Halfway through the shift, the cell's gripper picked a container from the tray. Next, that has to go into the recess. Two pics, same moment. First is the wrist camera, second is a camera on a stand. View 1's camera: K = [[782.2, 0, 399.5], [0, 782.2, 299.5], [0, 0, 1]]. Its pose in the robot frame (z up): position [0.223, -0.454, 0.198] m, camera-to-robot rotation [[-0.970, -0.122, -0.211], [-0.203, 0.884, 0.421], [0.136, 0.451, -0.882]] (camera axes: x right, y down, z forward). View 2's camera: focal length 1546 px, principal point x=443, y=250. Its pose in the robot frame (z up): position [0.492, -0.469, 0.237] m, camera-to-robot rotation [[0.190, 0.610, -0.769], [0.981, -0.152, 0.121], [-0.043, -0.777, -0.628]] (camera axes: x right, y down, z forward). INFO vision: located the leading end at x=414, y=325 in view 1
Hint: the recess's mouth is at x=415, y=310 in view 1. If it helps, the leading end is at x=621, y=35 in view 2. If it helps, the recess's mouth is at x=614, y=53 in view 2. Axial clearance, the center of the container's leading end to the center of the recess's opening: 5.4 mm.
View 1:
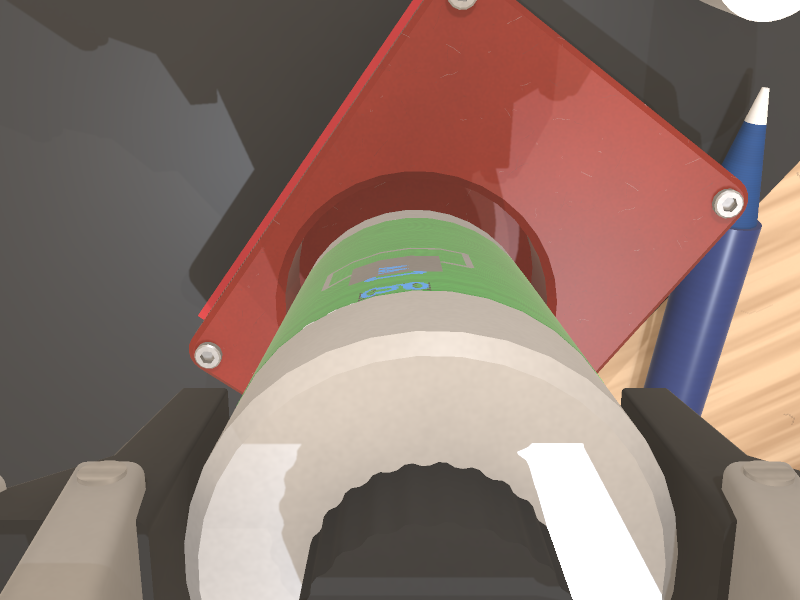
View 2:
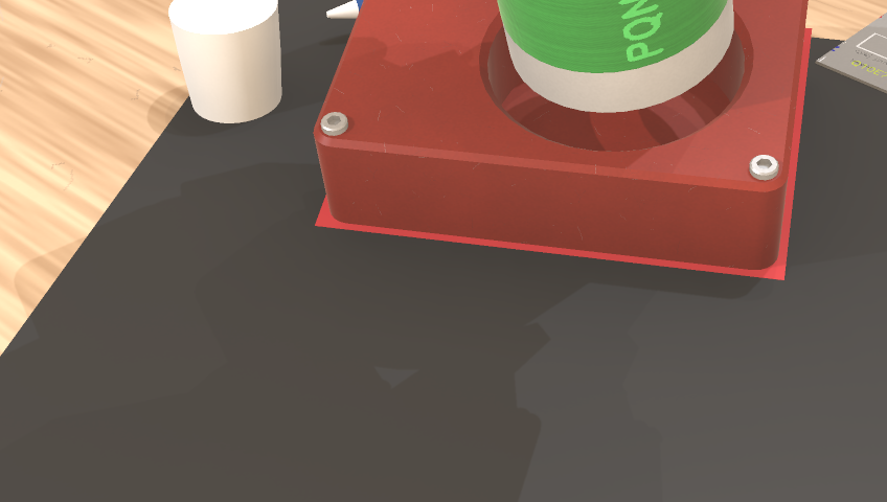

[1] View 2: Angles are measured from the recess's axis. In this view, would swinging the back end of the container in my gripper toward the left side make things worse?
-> Yes

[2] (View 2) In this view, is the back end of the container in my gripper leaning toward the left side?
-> Yes

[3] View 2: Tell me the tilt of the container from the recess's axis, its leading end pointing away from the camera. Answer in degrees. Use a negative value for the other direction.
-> 2.4

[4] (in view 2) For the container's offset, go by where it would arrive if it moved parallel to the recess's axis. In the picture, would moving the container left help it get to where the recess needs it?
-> Yes

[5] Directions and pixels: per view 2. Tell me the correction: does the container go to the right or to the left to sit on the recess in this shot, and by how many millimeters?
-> To the left, 1.5 millimeters
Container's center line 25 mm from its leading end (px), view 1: x=416, y=358
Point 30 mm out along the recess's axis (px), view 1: x=416, y=365
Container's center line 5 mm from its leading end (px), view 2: x=618, y=20
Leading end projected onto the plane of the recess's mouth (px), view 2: x=621, y=52
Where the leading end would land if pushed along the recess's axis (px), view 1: x=414, y=316
